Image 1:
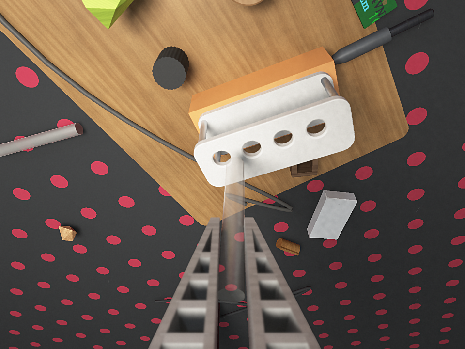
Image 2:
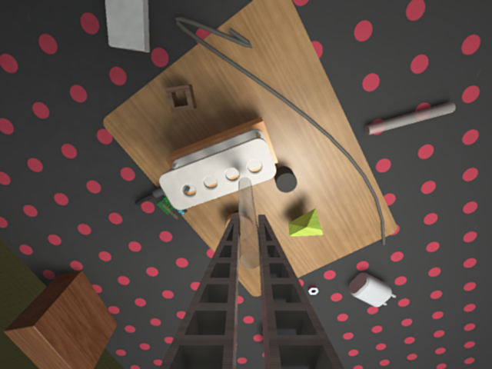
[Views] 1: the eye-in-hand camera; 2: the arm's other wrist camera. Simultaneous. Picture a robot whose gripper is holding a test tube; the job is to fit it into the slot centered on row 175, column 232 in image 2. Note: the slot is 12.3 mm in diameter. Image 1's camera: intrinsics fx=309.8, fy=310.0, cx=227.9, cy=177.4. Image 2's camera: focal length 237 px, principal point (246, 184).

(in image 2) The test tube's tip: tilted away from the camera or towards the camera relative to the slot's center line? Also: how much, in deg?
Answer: 1 degree towards
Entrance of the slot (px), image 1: (252, 149)
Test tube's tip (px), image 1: (235, 163)
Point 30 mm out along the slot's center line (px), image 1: (255, 178)
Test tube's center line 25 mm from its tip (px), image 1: (234, 189)
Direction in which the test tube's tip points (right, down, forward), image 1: [0.04, -0.61, 0.79]
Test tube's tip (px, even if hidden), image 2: (244, 182)
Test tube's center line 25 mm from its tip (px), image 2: (246, 197)
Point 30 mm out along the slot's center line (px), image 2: (229, 189)
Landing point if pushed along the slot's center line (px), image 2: (244, 175)
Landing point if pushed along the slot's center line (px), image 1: (234, 148)
